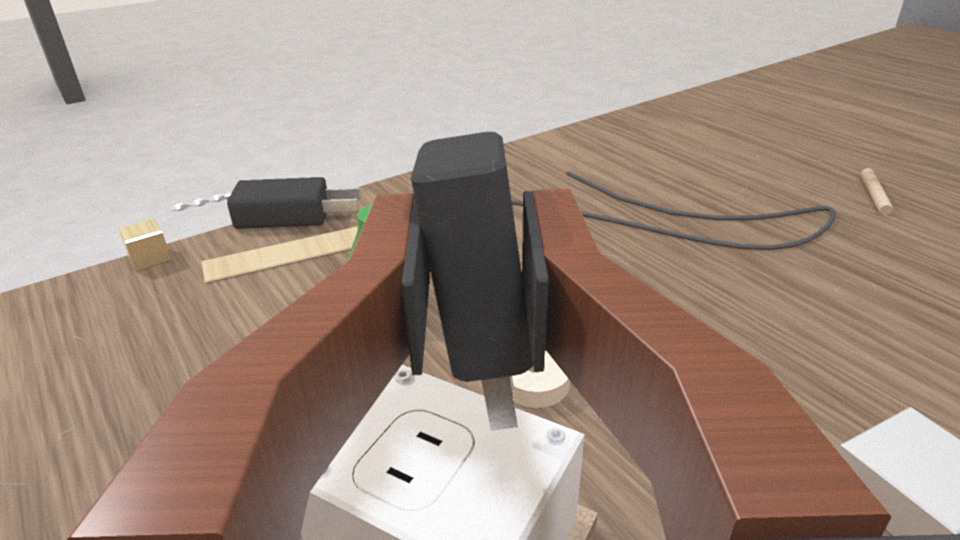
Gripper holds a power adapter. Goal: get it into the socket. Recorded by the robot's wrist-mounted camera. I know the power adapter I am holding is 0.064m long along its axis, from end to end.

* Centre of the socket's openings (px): (415, 456)
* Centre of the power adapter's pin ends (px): (503, 410)
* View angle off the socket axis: 41.0 degrees
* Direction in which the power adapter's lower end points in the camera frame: [0.15, 0.89, 0.44]
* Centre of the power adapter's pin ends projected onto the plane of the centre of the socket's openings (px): (503, 443)

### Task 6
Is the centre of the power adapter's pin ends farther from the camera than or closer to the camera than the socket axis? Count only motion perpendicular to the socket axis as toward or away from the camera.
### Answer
Farther

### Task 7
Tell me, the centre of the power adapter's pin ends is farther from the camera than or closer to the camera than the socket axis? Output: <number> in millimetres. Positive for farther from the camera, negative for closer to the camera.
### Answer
+2.1

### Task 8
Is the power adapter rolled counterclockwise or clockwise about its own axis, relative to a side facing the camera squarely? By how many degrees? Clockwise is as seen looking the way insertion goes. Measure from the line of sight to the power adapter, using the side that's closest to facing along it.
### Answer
4.1 degrees clockwise

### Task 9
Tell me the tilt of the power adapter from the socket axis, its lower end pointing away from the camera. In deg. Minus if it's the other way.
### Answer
-7.9

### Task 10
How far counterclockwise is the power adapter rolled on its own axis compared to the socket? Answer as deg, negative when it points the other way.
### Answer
+30.2

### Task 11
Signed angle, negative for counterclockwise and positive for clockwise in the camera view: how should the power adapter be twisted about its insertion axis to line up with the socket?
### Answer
30.2°
